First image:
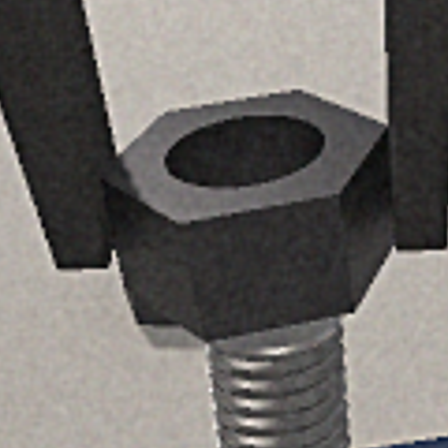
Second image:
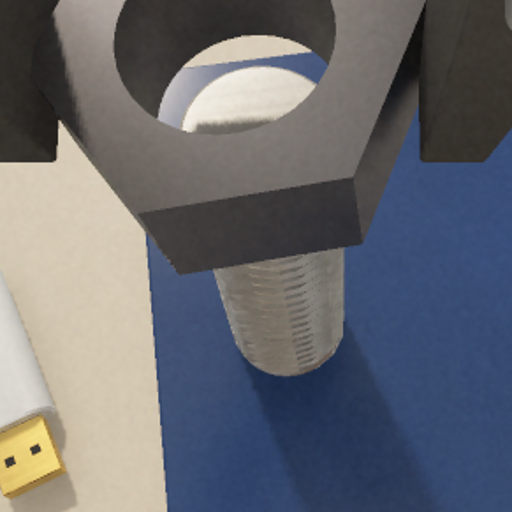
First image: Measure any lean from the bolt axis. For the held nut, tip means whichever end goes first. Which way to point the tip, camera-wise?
Toward the camera.
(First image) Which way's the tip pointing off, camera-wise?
Away from the camera.
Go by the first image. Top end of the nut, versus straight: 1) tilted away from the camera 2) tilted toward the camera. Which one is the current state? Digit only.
2
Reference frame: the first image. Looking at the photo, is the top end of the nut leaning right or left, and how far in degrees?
Left, 4°
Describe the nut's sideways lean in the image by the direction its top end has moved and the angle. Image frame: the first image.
Left, 4°
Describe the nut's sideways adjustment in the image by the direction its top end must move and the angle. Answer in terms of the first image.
Right, 4°
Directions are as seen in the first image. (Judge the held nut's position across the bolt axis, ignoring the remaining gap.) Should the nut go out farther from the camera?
Yes
